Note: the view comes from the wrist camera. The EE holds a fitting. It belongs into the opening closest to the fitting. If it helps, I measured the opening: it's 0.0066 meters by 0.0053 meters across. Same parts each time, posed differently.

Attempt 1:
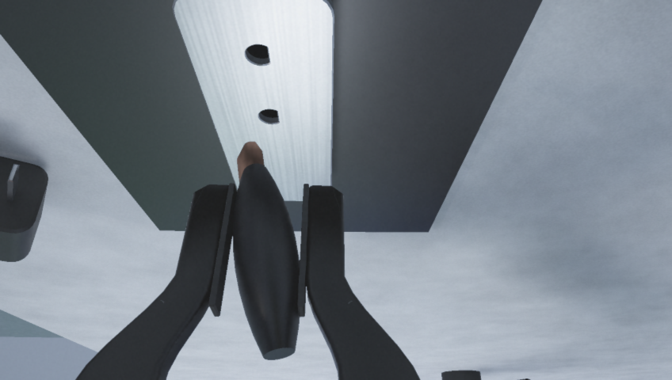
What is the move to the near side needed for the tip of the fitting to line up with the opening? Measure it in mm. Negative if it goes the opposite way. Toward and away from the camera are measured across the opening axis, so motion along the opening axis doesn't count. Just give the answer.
-5.2

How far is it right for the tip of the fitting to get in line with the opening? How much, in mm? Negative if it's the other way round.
-0.1

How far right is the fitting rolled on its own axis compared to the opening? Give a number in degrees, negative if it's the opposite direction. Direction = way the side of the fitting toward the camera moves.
8
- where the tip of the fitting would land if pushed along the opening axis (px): [261, 39]
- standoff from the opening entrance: 28.4 mm

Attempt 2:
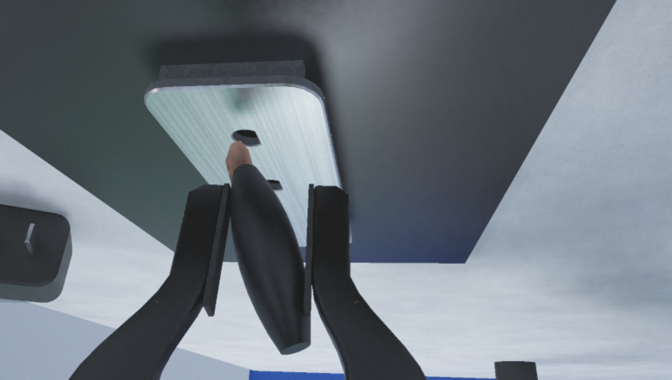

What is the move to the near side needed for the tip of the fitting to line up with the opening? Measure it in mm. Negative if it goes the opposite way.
-5.6

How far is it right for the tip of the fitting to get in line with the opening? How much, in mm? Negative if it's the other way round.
1.9

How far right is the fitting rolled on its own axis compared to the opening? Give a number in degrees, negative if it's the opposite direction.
7
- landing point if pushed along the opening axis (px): [240, 123]
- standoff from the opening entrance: 5.0 mm

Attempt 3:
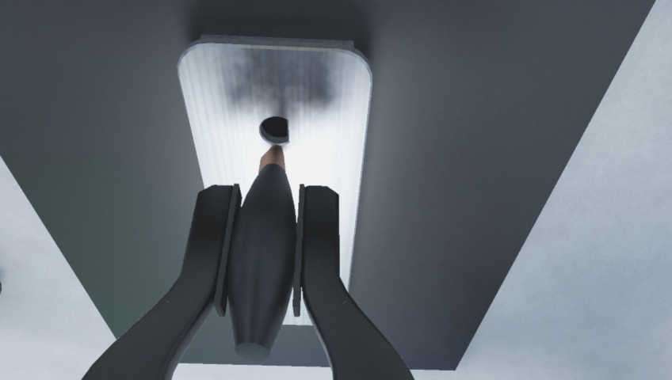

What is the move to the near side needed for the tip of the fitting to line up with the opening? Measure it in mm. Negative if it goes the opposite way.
4.4

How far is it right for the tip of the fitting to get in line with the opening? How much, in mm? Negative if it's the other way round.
-0.6

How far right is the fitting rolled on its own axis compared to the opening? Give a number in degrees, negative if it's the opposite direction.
-2
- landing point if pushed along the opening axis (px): [277, 149]
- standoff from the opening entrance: 0.3 mm

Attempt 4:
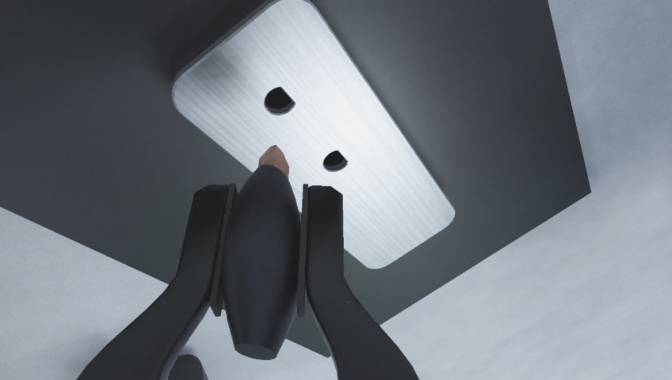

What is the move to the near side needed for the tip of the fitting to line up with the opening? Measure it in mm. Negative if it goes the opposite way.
2.3

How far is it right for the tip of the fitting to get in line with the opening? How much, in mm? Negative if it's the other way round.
4.6

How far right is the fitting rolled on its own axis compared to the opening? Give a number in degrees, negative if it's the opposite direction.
3
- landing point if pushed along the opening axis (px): [263, 117]
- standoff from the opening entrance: 11.5 mm

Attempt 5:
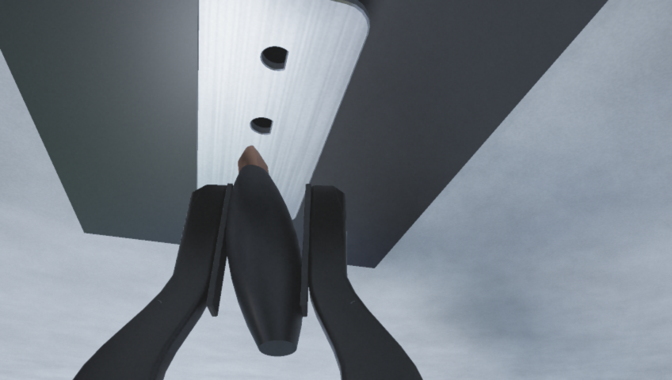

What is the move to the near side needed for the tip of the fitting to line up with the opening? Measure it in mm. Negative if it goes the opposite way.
3.6

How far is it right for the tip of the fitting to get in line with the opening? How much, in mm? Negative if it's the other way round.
2.4

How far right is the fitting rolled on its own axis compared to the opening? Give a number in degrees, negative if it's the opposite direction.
-34
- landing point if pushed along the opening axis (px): [263, 69]
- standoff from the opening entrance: 22.4 mm

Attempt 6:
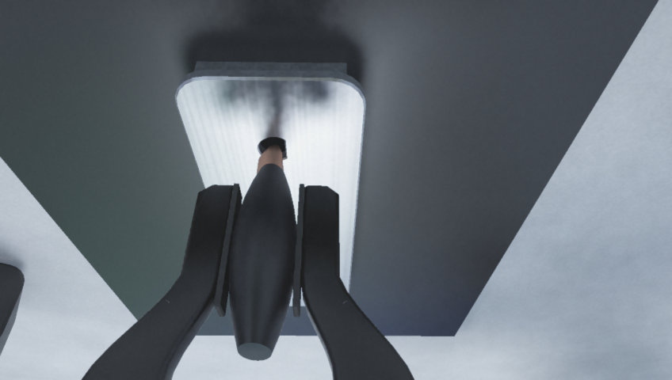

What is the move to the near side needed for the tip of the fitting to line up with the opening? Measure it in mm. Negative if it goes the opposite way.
0.0

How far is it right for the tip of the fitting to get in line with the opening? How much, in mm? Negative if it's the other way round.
0.0

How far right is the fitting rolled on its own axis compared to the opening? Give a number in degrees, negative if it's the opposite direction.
0
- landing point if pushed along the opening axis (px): [275, 149]
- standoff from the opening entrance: 0.2 mm

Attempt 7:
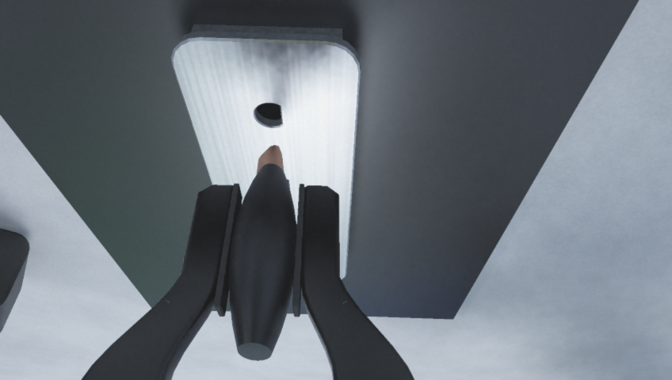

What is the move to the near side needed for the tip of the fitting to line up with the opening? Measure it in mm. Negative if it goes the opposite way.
3.1

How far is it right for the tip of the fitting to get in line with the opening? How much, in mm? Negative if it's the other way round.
-1.8

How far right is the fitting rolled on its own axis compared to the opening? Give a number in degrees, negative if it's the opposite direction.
0
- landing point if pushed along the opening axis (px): [278, 128]
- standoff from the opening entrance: 6.0 mm

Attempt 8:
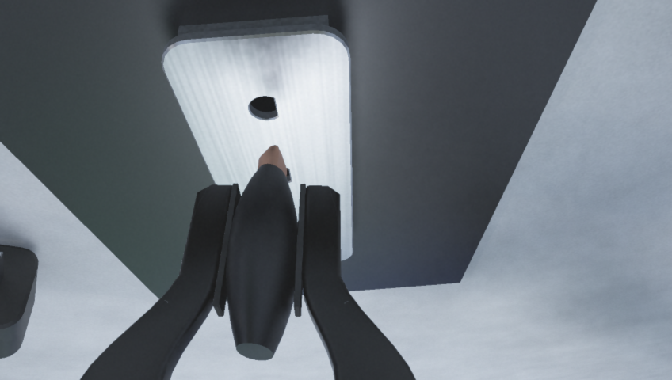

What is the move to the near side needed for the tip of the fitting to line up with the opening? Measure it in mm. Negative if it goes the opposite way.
3.2

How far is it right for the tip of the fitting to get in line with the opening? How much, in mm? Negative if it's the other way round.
-2.0

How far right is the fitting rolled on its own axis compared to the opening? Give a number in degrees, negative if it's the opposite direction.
-11
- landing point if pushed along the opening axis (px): [275, 119]
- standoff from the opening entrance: 8.0 mm
